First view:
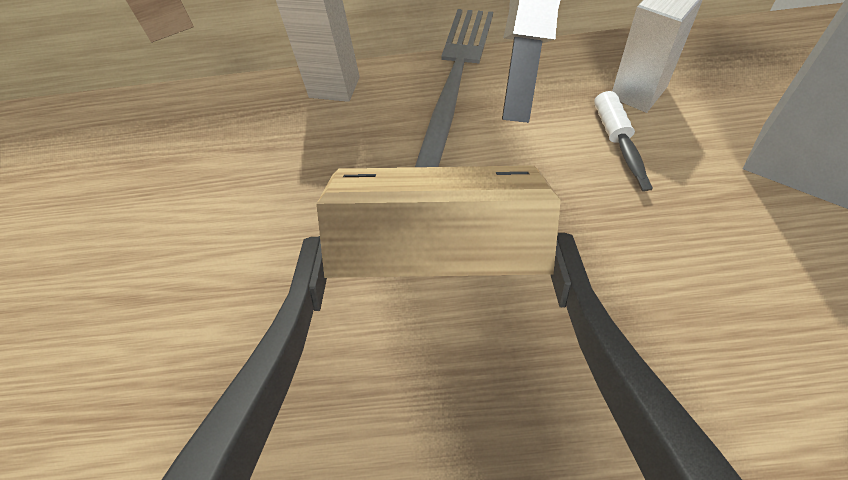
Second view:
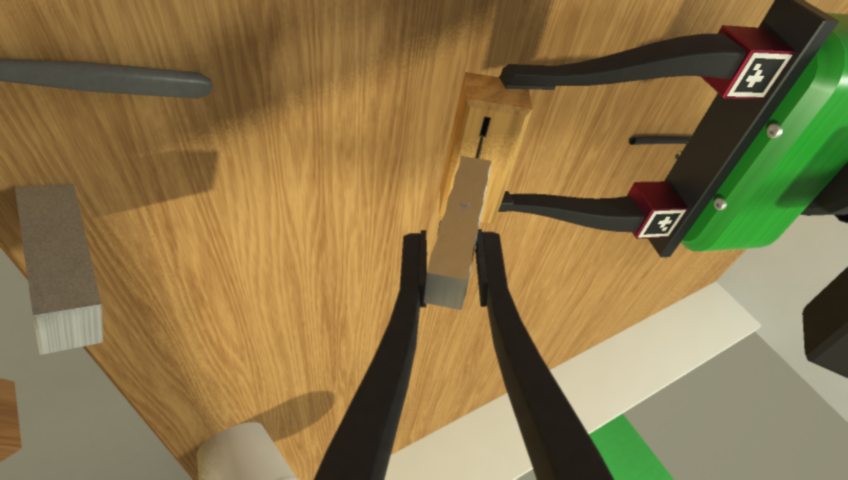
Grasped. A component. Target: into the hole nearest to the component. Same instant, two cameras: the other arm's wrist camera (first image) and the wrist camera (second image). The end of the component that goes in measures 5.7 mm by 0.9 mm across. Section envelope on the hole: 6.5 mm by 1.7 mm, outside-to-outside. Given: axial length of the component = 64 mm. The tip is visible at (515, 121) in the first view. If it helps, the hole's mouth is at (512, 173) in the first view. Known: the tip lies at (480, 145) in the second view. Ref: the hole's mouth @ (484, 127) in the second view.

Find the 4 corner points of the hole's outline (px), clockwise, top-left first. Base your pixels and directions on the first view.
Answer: (496, 172), (527, 171), (528, 174), (497, 174)
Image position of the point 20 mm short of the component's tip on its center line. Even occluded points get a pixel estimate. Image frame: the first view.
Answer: (531, 18)
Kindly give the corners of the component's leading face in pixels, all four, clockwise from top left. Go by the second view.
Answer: (480, 136), (483, 136), (480, 154), (477, 154)
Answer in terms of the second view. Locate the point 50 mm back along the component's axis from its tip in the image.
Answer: (455, 248)
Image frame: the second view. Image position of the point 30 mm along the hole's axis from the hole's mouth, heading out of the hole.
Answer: (488, 190)
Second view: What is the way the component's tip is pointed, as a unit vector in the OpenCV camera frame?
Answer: [0.19, -0.58, 0.79]
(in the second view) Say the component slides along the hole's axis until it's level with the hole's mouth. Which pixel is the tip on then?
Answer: (479, 125)
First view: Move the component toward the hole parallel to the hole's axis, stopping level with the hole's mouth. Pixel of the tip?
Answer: (512, 170)
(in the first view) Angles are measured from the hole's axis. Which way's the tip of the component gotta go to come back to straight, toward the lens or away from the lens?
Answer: Away
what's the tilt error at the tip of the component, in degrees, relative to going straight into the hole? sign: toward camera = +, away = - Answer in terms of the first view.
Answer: +11°
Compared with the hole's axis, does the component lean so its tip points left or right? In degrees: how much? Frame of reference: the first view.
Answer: Left, 6°
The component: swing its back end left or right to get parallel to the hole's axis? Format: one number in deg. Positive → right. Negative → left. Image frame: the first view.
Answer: -6
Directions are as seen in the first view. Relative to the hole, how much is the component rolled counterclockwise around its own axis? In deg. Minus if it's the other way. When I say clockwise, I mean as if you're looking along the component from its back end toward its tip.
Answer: 5
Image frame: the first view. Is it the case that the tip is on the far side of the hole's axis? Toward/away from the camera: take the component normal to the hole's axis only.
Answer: Yes
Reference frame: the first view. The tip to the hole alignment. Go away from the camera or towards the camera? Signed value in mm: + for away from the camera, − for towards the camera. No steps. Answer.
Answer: -1.7
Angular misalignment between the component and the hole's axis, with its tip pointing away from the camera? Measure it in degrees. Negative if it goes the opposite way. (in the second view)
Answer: 10
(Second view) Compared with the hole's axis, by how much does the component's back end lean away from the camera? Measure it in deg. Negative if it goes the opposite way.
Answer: -10
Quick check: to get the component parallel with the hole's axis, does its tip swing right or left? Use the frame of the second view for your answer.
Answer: Left
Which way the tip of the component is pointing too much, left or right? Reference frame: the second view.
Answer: It points too much to the right.
